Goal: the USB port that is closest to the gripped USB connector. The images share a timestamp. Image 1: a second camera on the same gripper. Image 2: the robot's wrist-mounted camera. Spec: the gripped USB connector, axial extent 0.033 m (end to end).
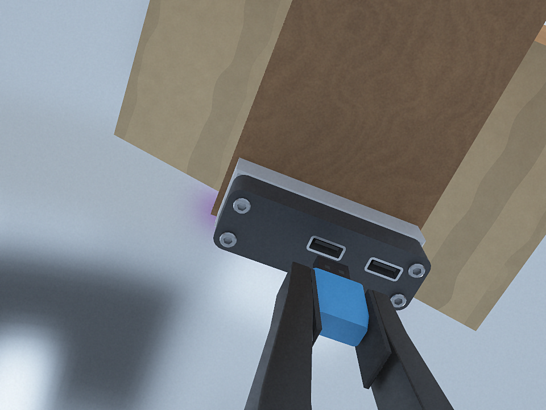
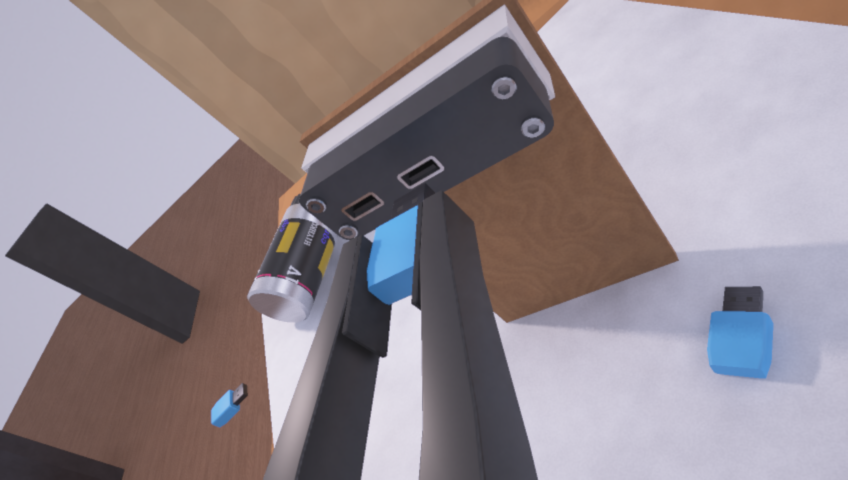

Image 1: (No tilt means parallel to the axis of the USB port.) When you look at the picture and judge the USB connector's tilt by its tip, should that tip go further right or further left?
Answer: The tip should go further left.
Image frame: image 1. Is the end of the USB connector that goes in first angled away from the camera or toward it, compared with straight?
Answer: toward
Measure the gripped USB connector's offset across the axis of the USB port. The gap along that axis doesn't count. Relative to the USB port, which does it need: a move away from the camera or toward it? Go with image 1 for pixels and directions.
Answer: toward
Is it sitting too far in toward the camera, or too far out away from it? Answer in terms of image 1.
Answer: Too far out away from it
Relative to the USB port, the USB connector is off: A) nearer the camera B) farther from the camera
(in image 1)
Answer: B
